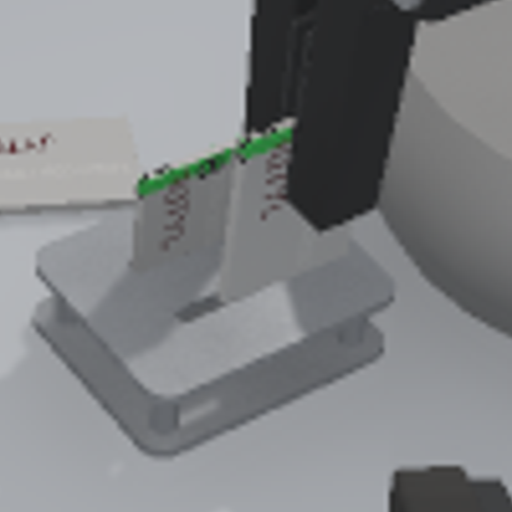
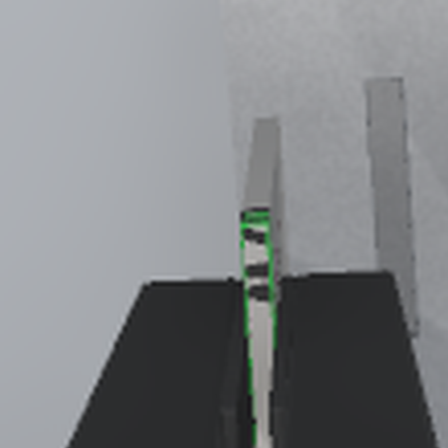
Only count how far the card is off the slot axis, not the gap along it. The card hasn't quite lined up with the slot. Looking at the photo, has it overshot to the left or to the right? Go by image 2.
It has overshot to the left.
